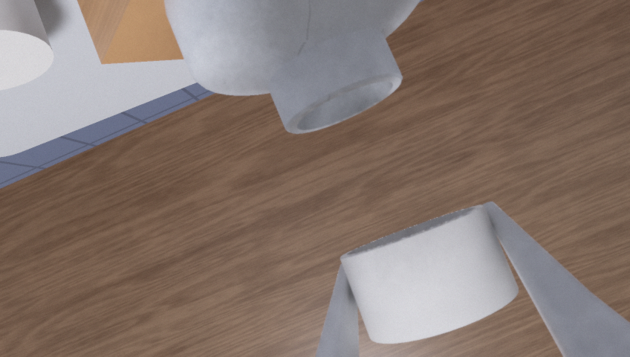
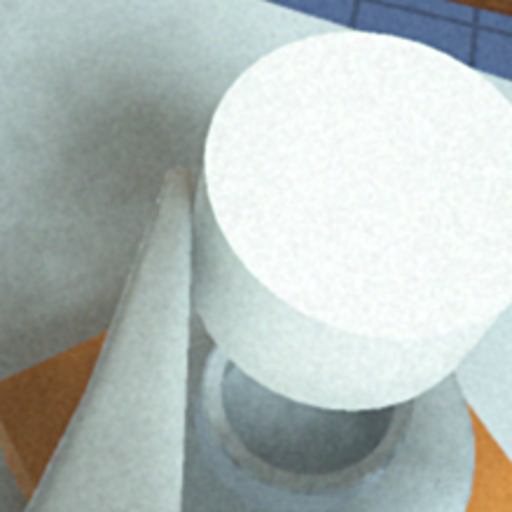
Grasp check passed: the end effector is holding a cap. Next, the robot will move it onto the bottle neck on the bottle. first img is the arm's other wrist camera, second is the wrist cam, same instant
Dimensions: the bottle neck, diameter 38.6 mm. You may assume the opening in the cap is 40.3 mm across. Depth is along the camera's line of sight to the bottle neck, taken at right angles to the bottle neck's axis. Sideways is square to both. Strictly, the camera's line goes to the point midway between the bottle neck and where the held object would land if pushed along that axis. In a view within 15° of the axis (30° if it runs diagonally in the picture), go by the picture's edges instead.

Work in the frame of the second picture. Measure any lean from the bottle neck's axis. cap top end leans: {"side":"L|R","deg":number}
{"side":"R","deg":2.5}

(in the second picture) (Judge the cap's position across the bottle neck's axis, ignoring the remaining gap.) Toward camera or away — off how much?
2 mm away from the camera.

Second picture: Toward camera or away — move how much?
2 mm toward the camera.

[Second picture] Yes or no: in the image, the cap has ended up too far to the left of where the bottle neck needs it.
Yes
